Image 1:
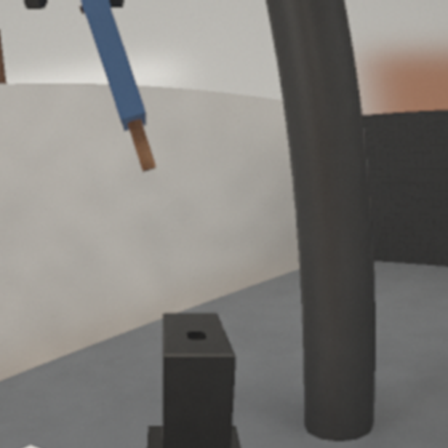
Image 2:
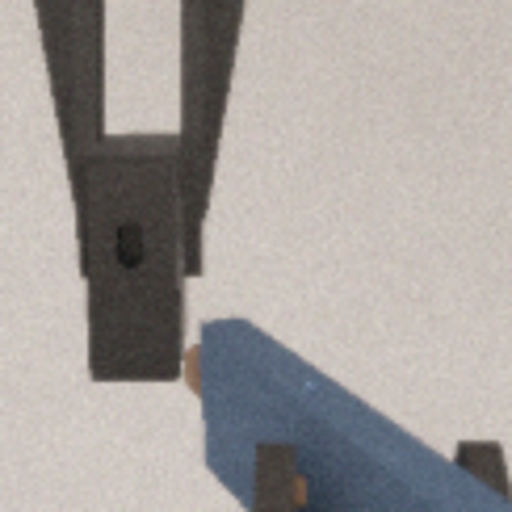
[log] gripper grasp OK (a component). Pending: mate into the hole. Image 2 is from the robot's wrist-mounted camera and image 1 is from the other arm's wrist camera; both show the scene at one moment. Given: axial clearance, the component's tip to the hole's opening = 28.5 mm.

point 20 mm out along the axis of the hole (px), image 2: (118, 273)
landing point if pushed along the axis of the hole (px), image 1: (150, 323)
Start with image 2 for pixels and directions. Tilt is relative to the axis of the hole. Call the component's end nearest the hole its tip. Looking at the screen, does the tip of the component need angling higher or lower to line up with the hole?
Lower
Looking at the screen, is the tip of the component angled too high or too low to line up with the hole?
Too high
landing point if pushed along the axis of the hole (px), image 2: (199, 311)
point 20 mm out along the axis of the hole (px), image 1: (198, 219)
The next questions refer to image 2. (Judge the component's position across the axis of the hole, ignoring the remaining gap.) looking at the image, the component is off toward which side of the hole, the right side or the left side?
the right side
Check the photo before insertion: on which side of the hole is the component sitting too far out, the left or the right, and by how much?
The right, 8.2 mm
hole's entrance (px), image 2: (129, 244)
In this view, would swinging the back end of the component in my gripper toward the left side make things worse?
No
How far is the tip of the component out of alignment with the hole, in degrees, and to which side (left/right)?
17 degrees, left
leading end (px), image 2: (196, 367)
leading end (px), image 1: (149, 169)
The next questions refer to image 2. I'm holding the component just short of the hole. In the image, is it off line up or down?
down
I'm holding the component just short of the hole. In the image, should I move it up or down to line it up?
up
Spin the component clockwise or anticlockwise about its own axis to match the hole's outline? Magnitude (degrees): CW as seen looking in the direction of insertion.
clockwise, 1°
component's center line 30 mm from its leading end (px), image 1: (100, 20)
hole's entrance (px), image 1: (196, 335)
